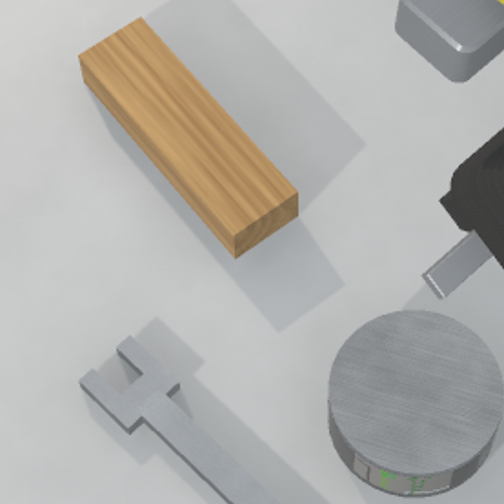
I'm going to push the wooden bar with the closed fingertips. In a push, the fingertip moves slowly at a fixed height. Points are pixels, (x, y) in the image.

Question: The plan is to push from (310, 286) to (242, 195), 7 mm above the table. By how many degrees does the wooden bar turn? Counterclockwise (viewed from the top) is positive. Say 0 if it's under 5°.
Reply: 0
